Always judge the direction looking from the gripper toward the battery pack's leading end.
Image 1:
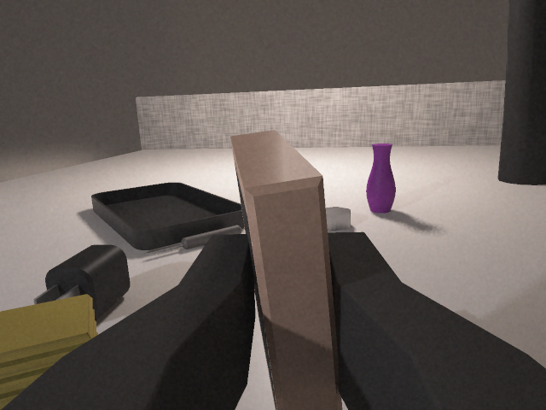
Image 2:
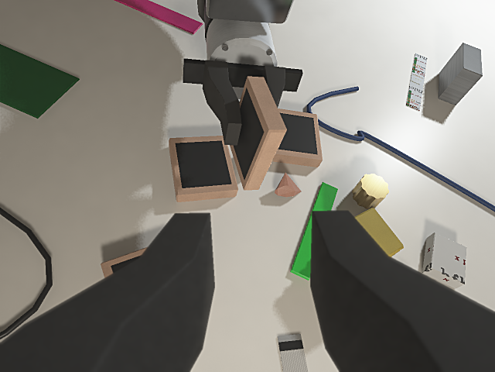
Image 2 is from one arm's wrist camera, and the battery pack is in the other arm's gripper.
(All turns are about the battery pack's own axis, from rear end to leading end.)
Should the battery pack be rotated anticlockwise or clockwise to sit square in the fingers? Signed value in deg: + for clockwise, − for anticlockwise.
5
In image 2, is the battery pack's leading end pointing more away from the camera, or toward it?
Toward
